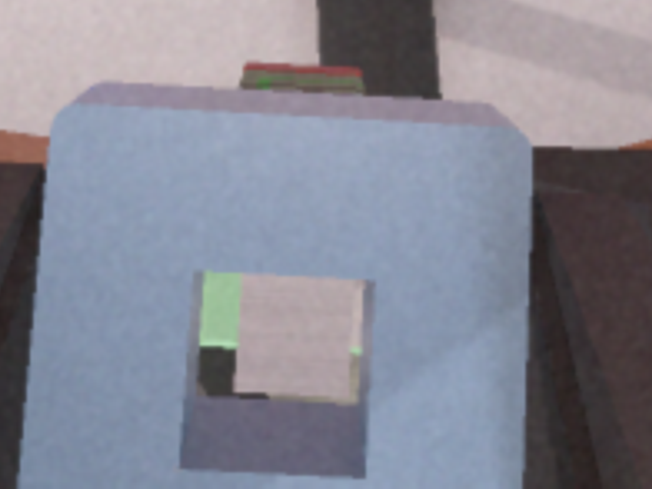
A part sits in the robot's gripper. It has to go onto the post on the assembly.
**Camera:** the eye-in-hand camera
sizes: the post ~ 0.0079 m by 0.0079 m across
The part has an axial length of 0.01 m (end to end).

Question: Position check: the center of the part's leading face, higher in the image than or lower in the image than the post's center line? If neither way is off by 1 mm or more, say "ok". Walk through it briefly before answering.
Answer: Leading end at [282, 314], post at [294, 333]
Gap along the axis ≈ 22.0 mm
Pushed straight on, it lands at [286, 223]
Its miss has a component of 110.6 px toward the top of the picture
Scale that way ≈ 15.22 px/mm
Offset = 110.6 / 15.22 = 7.3 mm
So: Higher

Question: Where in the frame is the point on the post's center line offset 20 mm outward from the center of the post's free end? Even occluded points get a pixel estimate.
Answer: [292, 445]

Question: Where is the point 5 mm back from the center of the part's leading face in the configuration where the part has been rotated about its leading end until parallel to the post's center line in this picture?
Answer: [280, 342]

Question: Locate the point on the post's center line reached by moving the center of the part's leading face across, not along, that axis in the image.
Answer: [292, 460]
